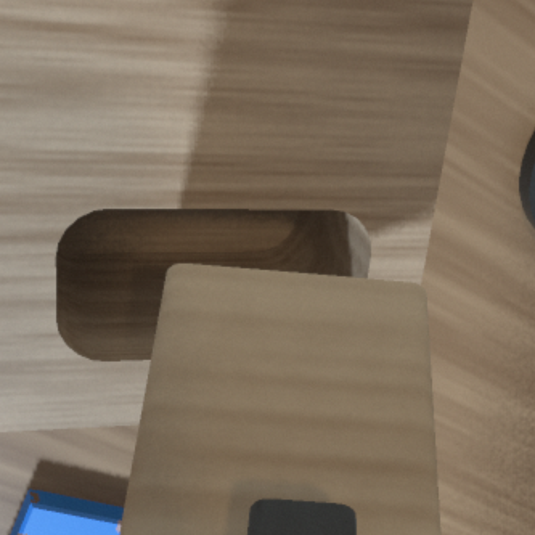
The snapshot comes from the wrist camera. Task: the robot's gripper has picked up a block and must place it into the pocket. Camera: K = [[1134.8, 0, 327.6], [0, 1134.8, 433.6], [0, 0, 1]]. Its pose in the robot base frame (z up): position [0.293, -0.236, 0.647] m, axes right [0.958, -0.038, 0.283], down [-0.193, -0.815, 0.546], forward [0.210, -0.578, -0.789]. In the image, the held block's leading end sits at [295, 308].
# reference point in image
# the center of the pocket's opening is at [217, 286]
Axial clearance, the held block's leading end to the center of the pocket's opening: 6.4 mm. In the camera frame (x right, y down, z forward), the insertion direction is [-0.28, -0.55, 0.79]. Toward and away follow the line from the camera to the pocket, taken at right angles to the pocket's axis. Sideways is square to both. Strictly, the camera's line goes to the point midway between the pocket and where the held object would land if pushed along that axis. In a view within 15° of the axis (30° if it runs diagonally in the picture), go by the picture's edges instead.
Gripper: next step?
Tilt the block's back end 21 degrees right and 6 degrees closer to the camera, pivoting on its tip. Roll it 4 degrees clockwise, as seen from its back end. Shift the block 6.6 mm left and 3.3 mm closer to the camera. Then slide it straight in.

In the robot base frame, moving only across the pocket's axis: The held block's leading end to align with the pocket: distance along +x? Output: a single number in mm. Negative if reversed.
-7.3

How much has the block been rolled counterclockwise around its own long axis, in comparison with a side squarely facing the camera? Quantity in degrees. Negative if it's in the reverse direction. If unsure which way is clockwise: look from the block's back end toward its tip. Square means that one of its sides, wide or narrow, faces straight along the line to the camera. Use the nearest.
-1

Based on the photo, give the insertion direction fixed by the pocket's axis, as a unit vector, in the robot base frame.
[0.00, 0.00, -1.00]

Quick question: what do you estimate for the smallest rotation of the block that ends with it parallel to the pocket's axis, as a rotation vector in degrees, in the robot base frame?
[-12, 18, 0]

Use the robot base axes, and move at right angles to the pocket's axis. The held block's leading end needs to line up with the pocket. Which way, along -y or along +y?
+y

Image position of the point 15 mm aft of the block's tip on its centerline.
[289, 405]

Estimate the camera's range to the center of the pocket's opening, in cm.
13.0 cm

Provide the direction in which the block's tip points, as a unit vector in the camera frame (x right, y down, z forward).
[0.02, -0.74, 0.67]

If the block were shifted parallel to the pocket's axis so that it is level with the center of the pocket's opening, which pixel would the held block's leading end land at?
[280, 282]
